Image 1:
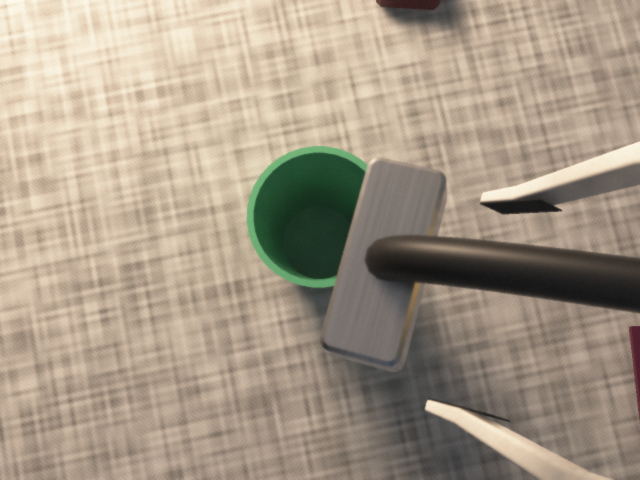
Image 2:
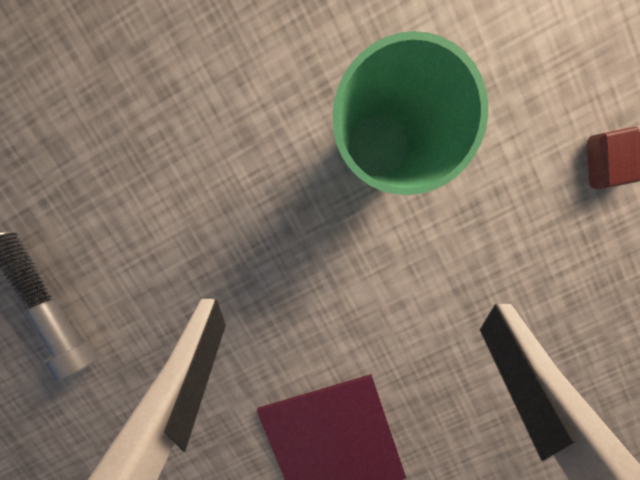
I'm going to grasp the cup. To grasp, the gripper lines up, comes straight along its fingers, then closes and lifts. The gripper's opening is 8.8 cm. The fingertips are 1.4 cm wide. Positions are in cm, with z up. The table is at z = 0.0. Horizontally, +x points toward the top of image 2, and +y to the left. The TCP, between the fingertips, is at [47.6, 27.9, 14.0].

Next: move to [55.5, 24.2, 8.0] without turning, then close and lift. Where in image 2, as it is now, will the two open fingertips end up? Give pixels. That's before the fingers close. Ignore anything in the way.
[328, 112] and [507, 113]

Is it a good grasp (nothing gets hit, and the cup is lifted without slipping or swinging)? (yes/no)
yes

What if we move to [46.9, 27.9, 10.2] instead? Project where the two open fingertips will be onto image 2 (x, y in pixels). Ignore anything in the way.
[251, 292] and [439, 295]

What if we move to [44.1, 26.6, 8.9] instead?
[282, 335] and [449, 338]

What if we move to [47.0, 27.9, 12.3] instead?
[238, 307] and [460, 310]

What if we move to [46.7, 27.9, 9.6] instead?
[253, 292] and [432, 294]
